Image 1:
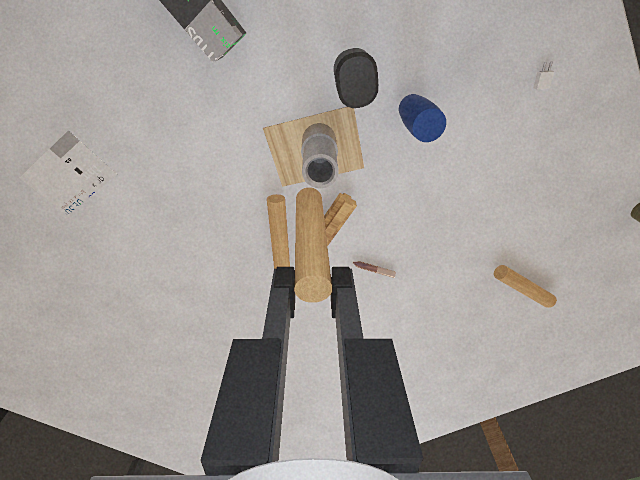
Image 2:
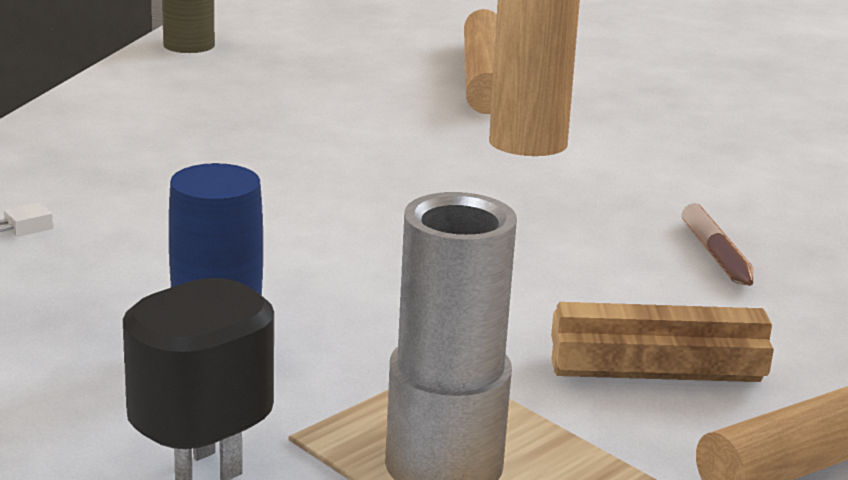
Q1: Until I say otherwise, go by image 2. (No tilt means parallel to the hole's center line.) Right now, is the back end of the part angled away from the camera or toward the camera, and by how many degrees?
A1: Away from the camera, 2.1 degrees
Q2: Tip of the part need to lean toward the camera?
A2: No
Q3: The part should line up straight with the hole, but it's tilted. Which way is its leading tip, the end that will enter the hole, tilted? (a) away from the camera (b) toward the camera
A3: b
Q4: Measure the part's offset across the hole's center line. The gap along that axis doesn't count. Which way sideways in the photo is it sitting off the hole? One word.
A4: right
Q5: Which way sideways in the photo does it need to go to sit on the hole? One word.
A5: left
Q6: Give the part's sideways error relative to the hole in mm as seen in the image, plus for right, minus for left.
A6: +16 mm
